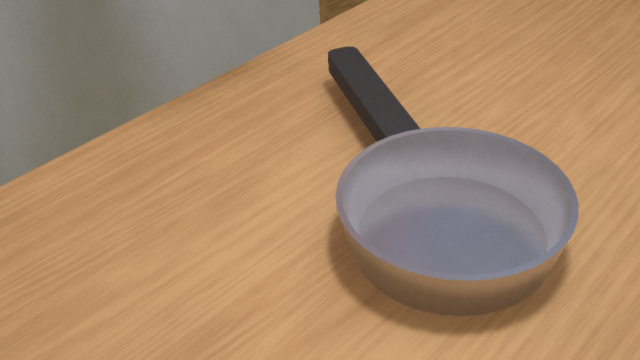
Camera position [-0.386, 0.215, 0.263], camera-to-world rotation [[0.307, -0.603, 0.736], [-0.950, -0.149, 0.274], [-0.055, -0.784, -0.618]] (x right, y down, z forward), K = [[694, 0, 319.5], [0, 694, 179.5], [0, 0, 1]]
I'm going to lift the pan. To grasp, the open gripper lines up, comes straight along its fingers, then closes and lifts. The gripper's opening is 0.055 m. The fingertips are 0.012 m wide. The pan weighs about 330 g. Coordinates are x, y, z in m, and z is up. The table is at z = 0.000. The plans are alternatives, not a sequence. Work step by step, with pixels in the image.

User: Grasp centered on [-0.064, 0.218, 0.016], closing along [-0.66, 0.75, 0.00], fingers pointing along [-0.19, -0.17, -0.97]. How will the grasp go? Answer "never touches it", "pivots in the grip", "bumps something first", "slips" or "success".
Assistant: Open fingertips: [473, 192] and [555, 164]
Their height above the table: 0.016 m
Way in: clear.
The fingers overlap it by 0.019 m from their tips.
Width at the pads: 0.009 m
Once gripped, the pads press on it about 15° from head-on.
Weight: about 330 g
Center of mass: [441, 210]
That's more twist than the pads can resist.
Answer: pivots in the grip

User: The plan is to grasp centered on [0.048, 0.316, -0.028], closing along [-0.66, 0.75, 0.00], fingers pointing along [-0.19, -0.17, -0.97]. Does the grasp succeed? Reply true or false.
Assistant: Open fingertips: [357, 125] and [422, 106]
Their height above the table: -0.028 m
Way in: a finger hits the pan at [334, 48].
Answer: false
